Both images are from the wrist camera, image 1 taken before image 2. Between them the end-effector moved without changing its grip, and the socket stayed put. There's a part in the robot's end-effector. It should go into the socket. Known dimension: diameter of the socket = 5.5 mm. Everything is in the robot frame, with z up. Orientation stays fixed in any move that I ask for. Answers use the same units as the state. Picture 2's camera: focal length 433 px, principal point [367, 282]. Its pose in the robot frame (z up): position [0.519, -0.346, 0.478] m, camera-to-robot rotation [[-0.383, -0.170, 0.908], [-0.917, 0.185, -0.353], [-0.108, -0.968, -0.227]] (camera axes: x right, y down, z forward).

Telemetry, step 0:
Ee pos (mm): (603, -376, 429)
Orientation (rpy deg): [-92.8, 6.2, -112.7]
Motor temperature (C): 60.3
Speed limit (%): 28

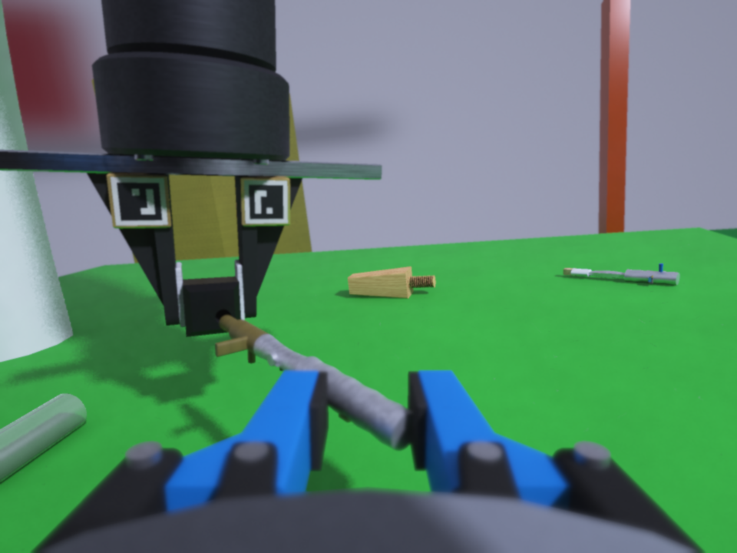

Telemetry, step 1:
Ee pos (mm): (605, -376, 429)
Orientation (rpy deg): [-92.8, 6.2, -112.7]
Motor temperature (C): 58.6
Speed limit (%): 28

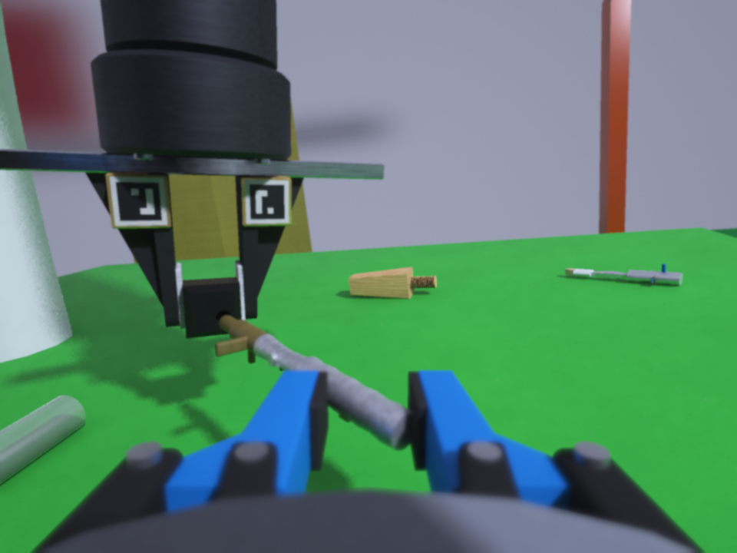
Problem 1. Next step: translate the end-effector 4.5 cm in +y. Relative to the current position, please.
(0, 45, 0)
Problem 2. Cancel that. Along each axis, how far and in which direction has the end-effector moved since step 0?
(2, 0, 0)
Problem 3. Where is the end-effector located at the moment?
(605, -376, 429)
